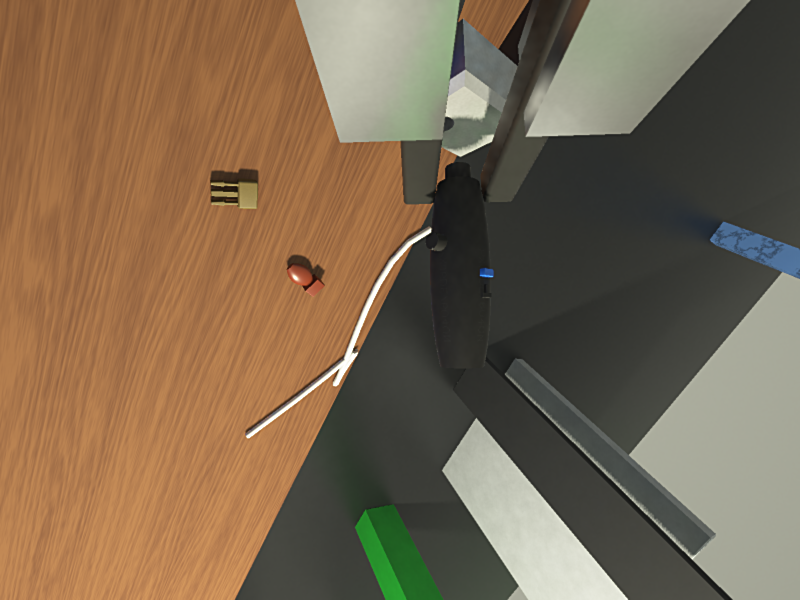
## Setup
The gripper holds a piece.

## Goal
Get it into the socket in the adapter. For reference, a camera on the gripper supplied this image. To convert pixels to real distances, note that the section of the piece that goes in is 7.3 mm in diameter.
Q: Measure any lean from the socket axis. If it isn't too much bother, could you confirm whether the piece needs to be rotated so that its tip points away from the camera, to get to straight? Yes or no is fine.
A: Yes
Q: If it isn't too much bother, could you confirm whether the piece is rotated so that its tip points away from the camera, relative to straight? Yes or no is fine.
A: No
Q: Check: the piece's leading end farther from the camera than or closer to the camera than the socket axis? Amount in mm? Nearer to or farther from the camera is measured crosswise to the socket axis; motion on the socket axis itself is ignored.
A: farther, 4 mm
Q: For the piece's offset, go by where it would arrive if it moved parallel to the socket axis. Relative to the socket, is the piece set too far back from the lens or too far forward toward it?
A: Too far back from the lens, 4 mm.
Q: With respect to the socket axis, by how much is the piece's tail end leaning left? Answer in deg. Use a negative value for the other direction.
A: +1
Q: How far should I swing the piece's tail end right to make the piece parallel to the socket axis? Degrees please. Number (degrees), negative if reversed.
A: +1
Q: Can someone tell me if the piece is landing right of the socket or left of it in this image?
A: It's landing right of it.
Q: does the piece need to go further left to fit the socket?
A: yes
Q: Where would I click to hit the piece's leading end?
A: (457, 167)
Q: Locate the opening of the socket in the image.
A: (440, 124)
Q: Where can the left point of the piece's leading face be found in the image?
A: (445, 167)
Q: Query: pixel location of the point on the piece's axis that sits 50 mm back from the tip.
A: (461, 343)
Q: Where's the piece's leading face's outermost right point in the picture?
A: (470, 166)
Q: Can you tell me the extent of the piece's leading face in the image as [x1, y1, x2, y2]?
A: [445, 161, 470, 172]
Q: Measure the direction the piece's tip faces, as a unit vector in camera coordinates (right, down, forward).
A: [-0.01, -1.00, 0.09]
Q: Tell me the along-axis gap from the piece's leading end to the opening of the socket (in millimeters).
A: 11 mm
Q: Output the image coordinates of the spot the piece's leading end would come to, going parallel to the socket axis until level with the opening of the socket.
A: (456, 131)
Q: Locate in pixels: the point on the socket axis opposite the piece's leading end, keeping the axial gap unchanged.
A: (441, 161)
